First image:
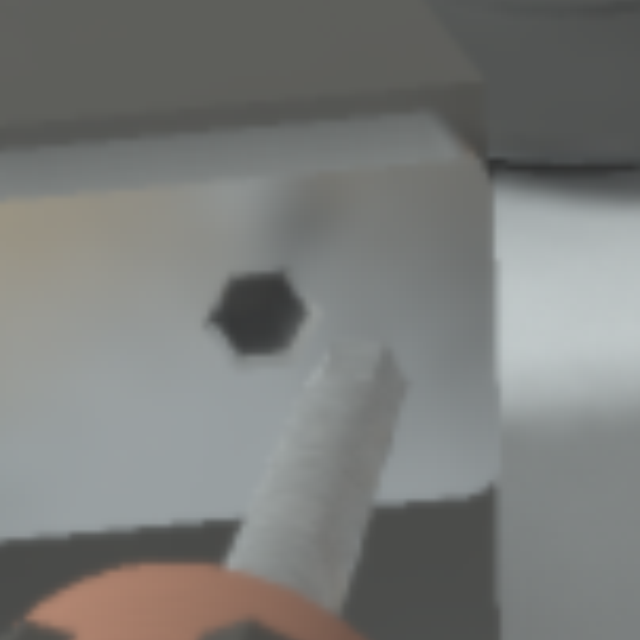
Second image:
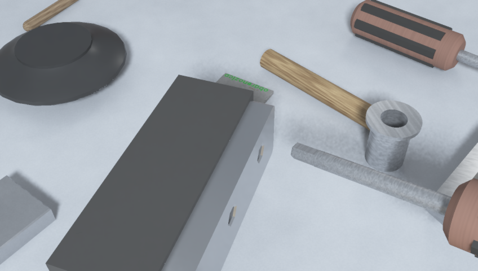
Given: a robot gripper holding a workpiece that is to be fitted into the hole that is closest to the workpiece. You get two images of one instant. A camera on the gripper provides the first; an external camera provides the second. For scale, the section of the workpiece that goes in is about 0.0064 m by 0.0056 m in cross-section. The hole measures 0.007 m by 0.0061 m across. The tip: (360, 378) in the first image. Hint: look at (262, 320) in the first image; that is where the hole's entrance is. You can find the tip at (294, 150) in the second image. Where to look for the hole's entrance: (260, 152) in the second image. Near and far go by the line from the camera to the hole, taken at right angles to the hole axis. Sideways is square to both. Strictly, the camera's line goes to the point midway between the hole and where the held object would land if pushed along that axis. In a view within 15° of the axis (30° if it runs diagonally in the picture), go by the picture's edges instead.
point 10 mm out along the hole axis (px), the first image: (289, 385)
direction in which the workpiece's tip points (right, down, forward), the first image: [0.29, -0.08, 0.95]
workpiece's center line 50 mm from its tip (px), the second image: (423, 197)
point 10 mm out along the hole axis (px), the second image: (286, 159)
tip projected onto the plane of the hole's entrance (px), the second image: (264, 142)
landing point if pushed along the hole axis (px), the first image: (324, 300)
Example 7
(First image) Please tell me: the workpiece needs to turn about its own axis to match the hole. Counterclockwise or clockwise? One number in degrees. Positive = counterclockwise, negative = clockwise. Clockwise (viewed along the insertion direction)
4
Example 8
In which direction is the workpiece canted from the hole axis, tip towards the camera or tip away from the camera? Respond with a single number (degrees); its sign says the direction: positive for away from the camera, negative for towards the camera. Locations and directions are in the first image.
16
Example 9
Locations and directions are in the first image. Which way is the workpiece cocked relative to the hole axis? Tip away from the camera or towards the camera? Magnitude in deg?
away, 16°
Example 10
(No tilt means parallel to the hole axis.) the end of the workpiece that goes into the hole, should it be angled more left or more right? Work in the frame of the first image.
left
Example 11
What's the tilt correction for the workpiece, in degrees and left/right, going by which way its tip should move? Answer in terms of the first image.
13° left
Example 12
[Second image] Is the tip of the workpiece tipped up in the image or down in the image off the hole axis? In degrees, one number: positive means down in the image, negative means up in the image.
-6
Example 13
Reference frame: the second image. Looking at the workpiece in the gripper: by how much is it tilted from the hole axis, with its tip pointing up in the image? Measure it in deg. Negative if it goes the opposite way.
6
